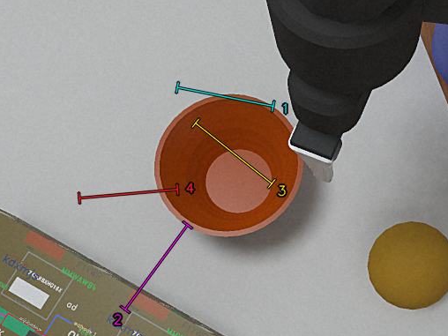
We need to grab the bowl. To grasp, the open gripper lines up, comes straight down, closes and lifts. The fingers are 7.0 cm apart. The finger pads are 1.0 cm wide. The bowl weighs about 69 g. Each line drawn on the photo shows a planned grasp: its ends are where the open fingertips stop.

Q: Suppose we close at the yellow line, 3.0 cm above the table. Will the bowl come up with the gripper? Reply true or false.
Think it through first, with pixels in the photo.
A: Open fingertips: (195, 123) and (271, 183)
Way in: a finger hits the bowl at (190, 108).
Answer: false
